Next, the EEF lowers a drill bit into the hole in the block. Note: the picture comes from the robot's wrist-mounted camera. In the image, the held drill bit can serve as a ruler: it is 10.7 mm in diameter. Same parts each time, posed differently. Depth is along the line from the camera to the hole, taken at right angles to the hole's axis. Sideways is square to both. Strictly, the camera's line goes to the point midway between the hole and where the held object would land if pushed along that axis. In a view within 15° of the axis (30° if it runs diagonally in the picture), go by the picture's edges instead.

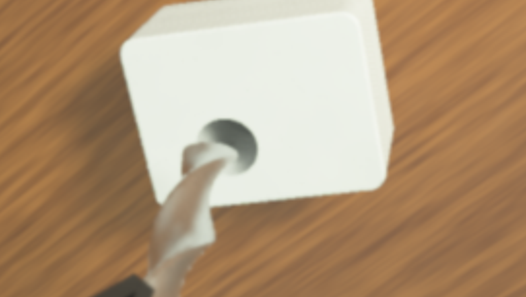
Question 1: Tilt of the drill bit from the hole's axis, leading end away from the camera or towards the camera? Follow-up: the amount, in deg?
Towards, 5 deg
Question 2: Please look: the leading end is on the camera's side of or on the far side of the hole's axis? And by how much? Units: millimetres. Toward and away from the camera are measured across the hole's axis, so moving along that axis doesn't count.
Camera's side, 8.6 mm
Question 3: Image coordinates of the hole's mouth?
(227, 147)
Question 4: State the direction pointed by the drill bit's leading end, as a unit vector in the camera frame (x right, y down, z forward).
[0.03, -0.45, 0.89]

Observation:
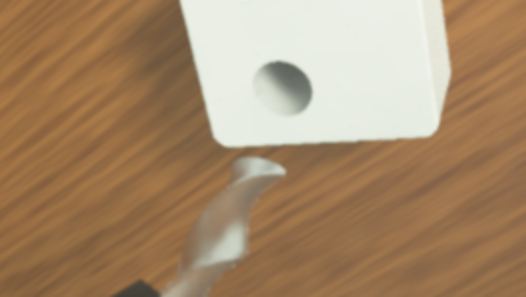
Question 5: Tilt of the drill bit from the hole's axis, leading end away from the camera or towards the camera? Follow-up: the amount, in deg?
0 deg
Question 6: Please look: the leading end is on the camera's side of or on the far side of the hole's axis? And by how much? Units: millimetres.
Far side, 0.8 mm
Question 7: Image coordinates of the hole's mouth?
(282, 89)
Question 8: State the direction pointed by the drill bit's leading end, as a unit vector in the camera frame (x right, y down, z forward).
[0.18, -0.42, 0.89]

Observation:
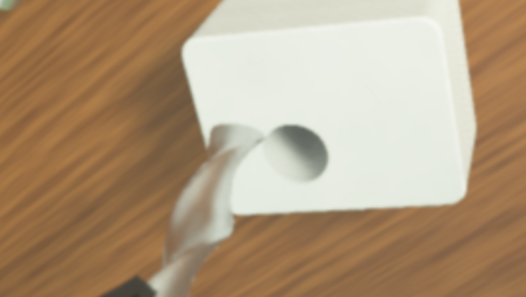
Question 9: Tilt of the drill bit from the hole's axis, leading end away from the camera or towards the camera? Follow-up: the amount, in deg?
Towards, 6 deg
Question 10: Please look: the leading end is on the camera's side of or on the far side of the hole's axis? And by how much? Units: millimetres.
Camera's side, 4.5 mm
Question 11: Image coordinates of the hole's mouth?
(295, 154)
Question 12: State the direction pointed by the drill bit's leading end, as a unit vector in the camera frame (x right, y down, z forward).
[0.13, -0.54, 0.83]

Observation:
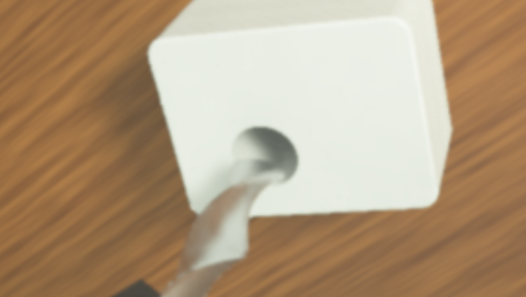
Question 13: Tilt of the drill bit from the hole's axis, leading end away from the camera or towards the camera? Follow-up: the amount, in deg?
0 deg
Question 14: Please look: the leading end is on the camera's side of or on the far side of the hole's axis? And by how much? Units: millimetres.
0.0 mm
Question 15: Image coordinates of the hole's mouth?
(264, 156)
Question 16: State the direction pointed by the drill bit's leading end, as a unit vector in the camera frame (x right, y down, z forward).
[0.17, -0.42, 0.89]

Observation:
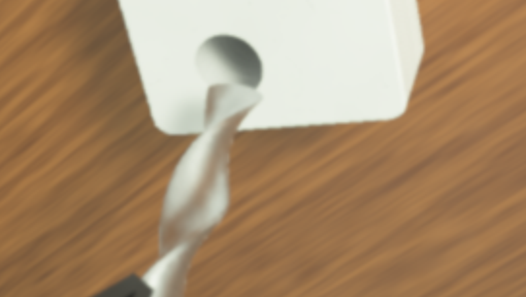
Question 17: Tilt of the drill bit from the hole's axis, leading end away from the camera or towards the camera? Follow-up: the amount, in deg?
Towards, 15 deg
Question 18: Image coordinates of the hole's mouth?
(228, 67)
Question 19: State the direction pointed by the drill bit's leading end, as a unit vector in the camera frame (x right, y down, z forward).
[0.15, -0.68, 0.72]

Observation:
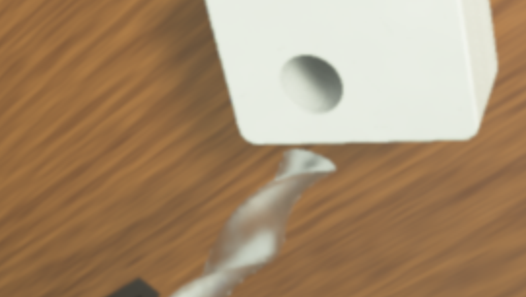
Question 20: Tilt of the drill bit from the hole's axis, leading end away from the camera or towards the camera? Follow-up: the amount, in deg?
Towards, 5 deg
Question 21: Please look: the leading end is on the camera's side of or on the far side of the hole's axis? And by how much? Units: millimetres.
Far side, 2.9 mm
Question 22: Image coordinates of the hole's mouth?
(311, 84)
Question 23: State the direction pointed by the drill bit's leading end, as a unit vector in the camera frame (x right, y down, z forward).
[0.36, -0.47, 0.81]

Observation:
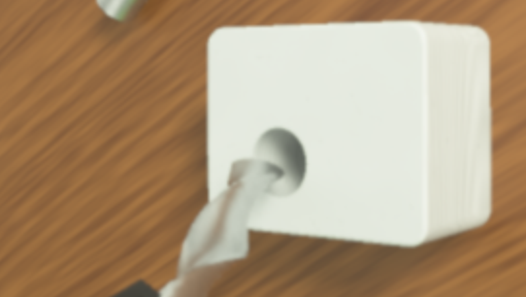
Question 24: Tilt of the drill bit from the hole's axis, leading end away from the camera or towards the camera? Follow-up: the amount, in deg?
Away, 18 deg
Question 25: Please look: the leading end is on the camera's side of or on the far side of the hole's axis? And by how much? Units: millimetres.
Far side, 1.6 mm
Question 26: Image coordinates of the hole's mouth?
(278, 162)
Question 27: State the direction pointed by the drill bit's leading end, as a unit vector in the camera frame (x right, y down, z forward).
[0.17, -0.42, 0.89]

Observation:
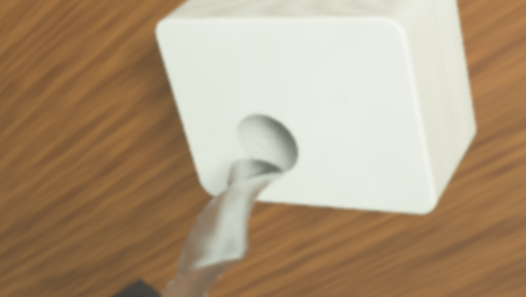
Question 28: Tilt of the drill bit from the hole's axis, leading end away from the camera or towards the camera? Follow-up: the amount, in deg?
Away, 11 deg
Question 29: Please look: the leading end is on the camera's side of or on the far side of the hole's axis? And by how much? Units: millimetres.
Far side, 3.2 mm
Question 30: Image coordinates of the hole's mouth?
(266, 144)
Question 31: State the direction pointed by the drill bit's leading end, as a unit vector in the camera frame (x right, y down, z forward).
[0.17, -0.42, 0.89]
